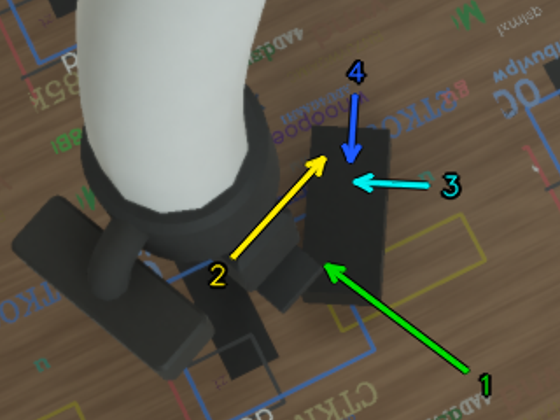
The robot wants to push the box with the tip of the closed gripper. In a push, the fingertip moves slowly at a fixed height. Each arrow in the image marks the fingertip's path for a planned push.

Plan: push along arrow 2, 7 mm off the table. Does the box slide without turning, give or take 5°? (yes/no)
no
